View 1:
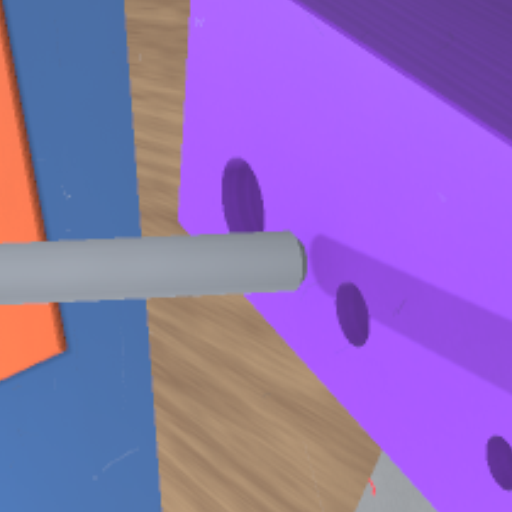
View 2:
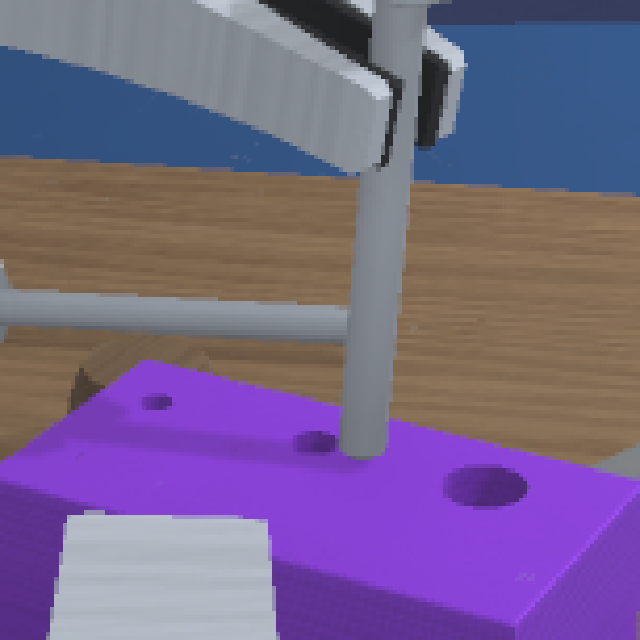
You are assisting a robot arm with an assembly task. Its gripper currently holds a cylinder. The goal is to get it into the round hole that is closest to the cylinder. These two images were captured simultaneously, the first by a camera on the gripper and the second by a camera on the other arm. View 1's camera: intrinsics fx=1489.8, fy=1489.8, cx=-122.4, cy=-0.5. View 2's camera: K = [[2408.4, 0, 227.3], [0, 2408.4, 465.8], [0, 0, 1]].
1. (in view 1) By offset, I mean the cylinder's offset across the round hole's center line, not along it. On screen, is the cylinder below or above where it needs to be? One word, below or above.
above
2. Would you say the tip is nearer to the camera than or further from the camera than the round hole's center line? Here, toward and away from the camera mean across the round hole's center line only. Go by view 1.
Further
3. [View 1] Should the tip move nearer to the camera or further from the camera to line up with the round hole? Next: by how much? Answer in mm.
Nearer, 5.9 mm
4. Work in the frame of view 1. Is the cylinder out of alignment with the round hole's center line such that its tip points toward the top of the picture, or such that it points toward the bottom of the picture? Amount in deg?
Down, 5°
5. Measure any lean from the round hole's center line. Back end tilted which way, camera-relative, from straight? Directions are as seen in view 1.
Away from the camera.
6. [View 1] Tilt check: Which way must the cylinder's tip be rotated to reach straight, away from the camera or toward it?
The tip must be rotated 4° away from the camera.
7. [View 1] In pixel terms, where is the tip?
[299, 260]
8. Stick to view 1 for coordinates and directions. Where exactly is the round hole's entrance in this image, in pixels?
[352, 314]
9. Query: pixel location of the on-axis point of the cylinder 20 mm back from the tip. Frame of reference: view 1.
[115, 268]
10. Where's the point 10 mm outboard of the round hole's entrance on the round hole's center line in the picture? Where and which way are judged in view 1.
[261, 326]
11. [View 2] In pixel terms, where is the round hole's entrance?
[314, 443]
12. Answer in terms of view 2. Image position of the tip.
[361, 451]
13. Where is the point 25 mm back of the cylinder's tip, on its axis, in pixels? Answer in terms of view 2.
[376, 284]
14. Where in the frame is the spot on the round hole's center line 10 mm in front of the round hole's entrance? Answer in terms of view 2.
[313, 376]
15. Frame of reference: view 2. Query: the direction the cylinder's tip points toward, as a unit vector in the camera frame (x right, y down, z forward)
[-0.04, 0.84, 0.55]
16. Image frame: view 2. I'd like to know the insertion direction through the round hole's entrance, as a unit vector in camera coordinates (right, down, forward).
[0.03, 0.88, 0.48]
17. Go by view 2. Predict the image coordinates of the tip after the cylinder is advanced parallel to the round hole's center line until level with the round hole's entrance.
[361, 463]
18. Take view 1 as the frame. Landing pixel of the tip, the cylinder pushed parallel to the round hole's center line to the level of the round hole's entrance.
[314, 258]
